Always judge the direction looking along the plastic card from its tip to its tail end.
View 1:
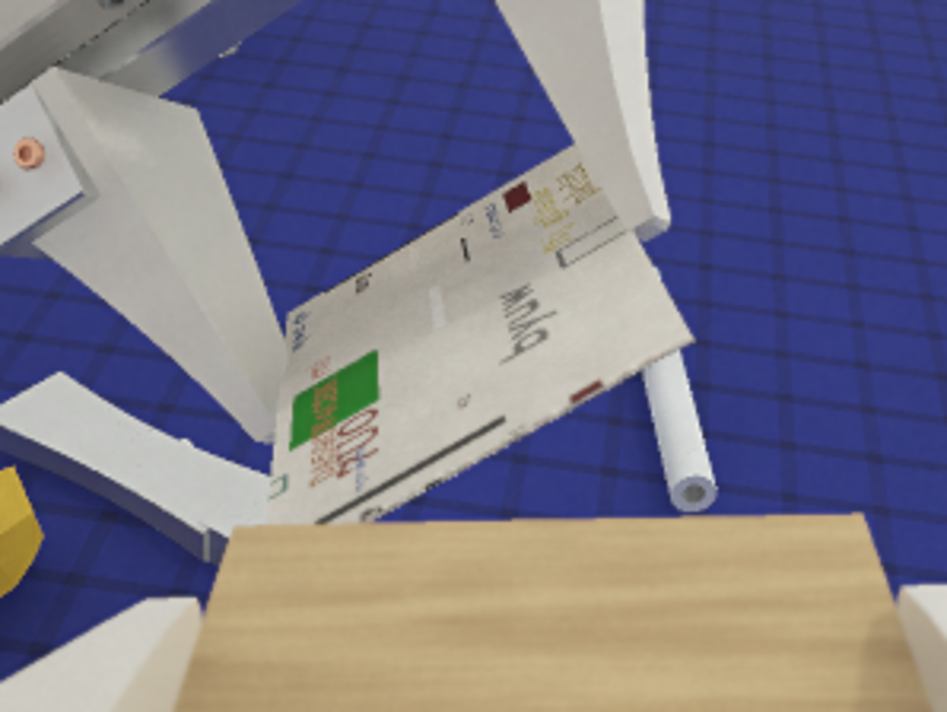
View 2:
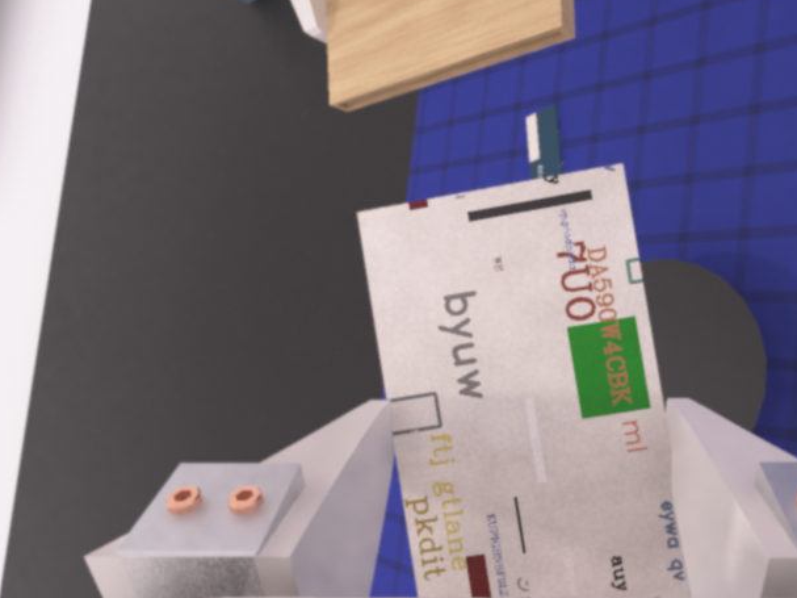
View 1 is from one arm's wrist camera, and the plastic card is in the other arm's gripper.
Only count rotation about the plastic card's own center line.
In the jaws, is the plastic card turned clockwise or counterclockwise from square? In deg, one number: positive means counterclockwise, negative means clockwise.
-2.7

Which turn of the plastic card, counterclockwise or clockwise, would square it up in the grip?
Counterclockwise
